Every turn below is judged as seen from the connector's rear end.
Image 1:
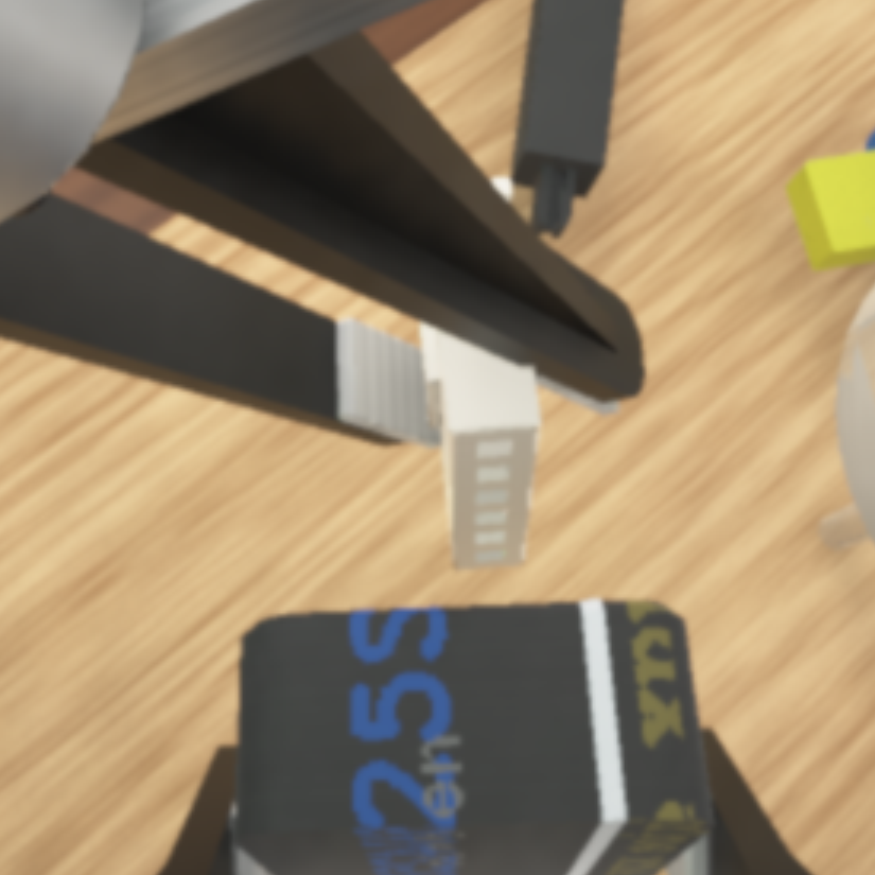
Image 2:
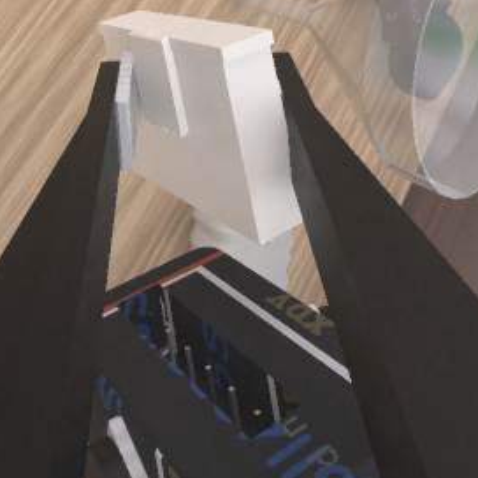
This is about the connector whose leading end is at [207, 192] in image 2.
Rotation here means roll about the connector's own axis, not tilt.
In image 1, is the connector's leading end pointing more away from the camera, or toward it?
toward

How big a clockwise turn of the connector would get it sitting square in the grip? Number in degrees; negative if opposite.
32

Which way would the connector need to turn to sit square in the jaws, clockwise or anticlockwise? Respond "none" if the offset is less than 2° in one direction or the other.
clockwise
